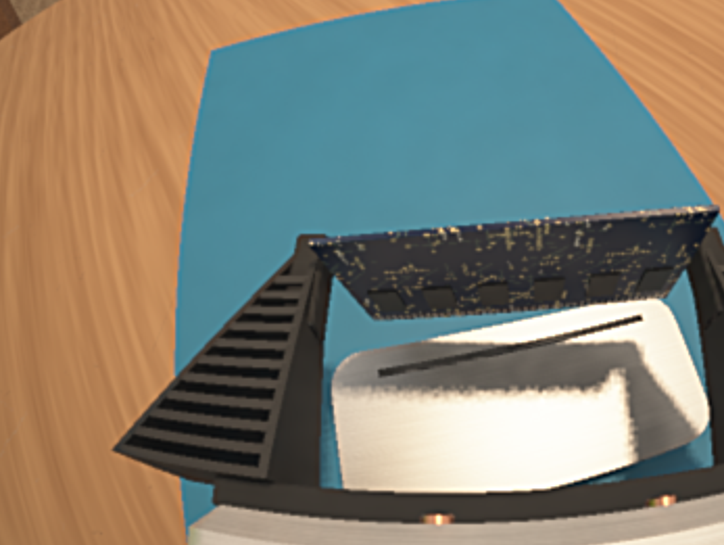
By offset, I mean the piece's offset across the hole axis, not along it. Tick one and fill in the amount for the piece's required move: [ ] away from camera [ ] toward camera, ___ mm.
Toward camera, 5 mm

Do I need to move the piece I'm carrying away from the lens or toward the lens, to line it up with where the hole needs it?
I need to move it toward the lens.

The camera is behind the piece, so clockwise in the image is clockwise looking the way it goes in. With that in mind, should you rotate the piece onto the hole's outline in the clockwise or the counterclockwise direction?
Rotate it in the counterclockwise direction.

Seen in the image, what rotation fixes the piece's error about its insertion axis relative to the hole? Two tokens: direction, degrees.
anticlockwise 11

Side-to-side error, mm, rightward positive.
-2 mm

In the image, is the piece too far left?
Yes

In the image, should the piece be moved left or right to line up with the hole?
Right

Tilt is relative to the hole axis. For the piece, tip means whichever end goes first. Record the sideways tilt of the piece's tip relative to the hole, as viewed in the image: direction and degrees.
Right, 5°

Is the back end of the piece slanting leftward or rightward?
It slants leftward.

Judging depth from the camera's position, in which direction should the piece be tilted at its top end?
Away from the camera's position

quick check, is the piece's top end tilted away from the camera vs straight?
no

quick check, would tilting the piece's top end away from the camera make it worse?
no
